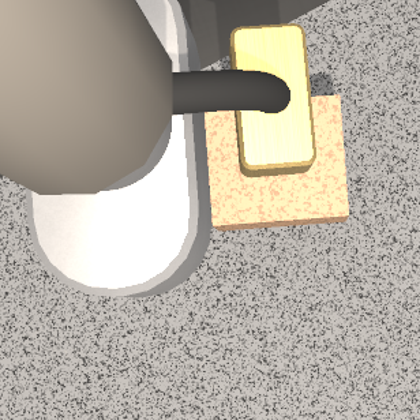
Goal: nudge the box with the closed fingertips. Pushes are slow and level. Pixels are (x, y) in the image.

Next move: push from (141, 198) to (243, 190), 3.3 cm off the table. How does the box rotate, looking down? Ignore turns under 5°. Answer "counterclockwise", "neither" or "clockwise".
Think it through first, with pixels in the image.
In the image, it goes mostly right.
The center of mass is at (277, 165). Projected to the push's height, it's at (276, 161).
The push's line passes below the center of mass.
Pushing right, below the center of mass, turns it counterclockwise.
Answer: counterclockwise
